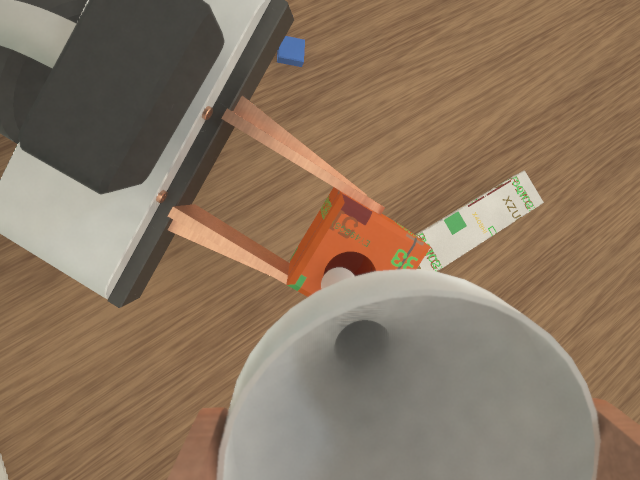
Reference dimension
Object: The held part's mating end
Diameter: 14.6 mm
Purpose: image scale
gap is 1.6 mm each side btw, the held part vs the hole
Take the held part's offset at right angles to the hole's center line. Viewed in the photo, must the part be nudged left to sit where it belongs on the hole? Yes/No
No

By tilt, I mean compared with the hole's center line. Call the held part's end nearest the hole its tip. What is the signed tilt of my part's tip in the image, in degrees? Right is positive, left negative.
-2°

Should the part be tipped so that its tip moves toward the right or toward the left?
Its tip should move toward the right.

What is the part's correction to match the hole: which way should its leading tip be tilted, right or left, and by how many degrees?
Right, 2 degrees
